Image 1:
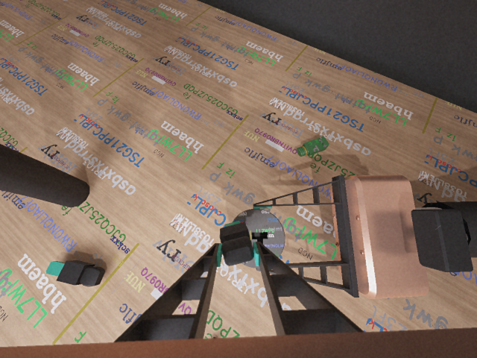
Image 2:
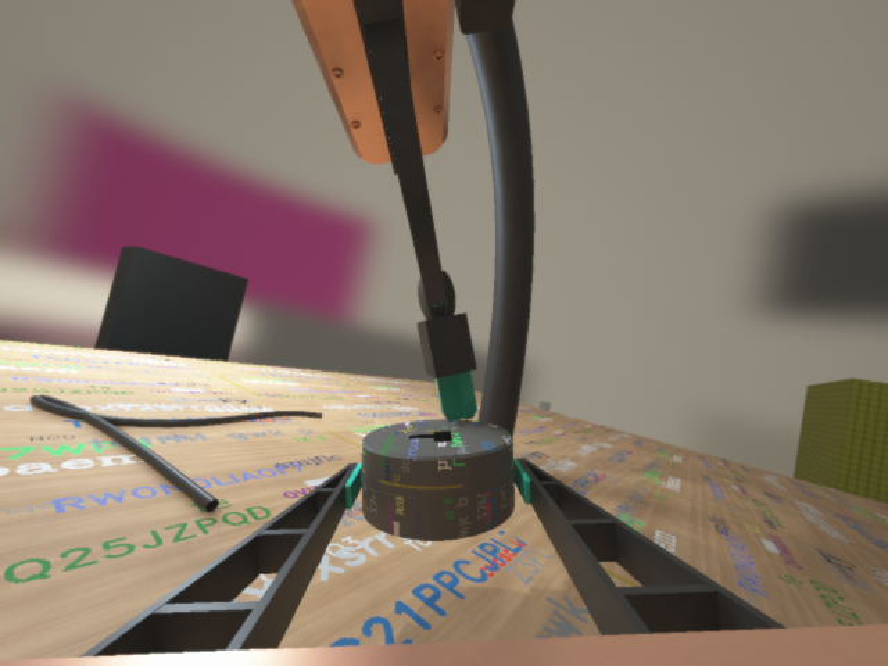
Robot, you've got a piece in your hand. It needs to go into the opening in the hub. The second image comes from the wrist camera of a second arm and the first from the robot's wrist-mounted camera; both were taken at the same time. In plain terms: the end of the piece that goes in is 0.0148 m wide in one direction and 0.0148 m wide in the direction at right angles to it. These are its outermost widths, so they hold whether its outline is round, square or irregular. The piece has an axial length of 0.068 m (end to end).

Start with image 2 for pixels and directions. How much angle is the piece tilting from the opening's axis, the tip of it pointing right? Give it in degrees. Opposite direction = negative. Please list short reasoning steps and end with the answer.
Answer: Tip at (459, 418)
50 mm back along its center line: (439, 313)
If it were straight, that would be at (456, 312)
The difference has a component of 17.8 px left
At about 2.13 px/mm, that's 17.8 / 2.13 = 8.4 mm
Its rear end leans asin(8.4 / 50) = 10° that way, so its tip points right
So: 10
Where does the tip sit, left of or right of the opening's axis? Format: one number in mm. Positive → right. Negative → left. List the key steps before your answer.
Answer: Tip at (459, 418), opening at (430, 436)
Gap along the axis ≈ 1.1 mm
Pushed straight in, it lands at (459, 421)
Its miss has a component of 29.1 px right
Scale that way ≈ 2.33 px/mm
Offset = 29.1 / 2.33 = 12.5 mm
So: 12.5
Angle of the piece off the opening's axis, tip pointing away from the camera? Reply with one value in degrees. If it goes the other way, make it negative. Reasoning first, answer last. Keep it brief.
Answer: If it were straight, the piece would be seen about 79° from end-on
It's seen about 75° from end-on
Its rear end leans 79 - 75 = 4° closer to the camera, so its tip points farther from the camera
So: 4
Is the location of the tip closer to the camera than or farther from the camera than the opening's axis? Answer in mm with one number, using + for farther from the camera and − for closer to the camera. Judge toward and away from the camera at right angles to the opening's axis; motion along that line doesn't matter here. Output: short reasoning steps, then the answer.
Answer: Tip at (459, 418), opening at (430, 436)
Gap along the axis ≈ 1.1 mm
Pushed straight in, it lands at (459, 421)
Its miss has a component of 14.5 px farther from the camera
Scale that way ≈ 0.53 px/mm
Offset = 14.5 / 0.53 = 27.4 mm
So: 27.4
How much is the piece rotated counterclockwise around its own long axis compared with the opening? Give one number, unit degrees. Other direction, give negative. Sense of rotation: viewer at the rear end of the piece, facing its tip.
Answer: 12
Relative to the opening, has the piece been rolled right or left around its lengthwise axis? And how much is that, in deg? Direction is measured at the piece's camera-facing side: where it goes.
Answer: right, 12°
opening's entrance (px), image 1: (260, 240)
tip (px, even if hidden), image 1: (233, 228)
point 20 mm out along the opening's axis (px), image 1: (262, 244)
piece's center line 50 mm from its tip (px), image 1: (236, 246)
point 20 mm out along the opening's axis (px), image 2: (429, 384)
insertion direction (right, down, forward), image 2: [0.02, 1.00, -0.05]
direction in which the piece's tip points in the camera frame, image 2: [0.19, 0.98, 0.02]
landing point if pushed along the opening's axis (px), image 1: (233, 228)
